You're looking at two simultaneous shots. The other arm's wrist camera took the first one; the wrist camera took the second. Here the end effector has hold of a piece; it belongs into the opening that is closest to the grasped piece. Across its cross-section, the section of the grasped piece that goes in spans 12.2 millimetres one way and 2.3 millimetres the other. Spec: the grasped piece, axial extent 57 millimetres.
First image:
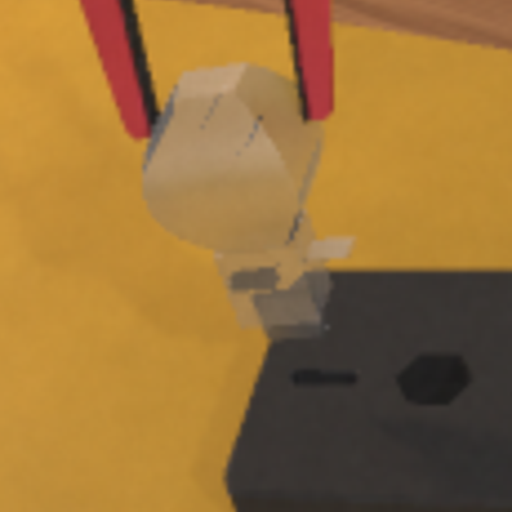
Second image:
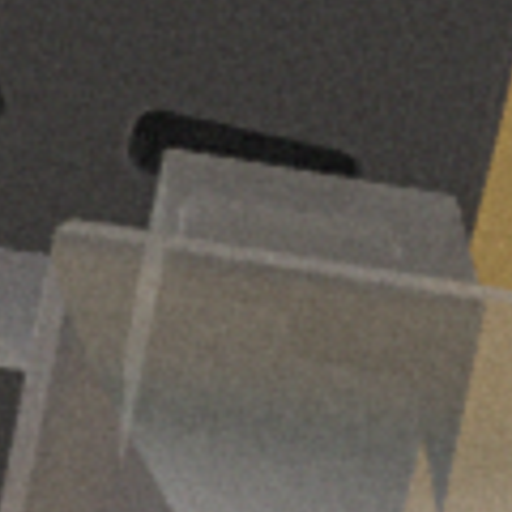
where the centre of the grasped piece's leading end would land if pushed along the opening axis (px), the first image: (309, 376)
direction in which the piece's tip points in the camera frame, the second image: [-0.13, -0.09, 0.99]
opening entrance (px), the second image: (243, 163)
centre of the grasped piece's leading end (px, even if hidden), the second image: (286, 227)

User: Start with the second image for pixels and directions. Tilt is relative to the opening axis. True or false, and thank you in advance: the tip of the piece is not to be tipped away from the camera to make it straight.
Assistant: False

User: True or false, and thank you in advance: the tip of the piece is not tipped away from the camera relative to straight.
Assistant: True

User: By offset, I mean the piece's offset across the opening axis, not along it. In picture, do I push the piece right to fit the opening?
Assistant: No

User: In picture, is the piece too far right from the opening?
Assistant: Yes
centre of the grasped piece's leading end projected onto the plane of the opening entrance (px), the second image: (293, 172)
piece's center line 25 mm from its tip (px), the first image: (259, 231)
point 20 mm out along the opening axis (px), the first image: (303, 301)
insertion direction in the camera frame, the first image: [0.08, 0.72, 0.69]
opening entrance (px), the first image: (323, 376)

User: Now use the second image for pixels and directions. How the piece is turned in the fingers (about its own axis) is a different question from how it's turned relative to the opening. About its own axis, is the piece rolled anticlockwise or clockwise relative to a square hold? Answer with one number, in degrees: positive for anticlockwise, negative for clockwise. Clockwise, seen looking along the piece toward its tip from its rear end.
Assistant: -9.9
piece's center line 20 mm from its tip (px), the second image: (299, 357)

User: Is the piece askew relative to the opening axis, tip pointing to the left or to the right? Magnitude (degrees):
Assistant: 4.2° left
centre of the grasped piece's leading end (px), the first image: (297, 334)
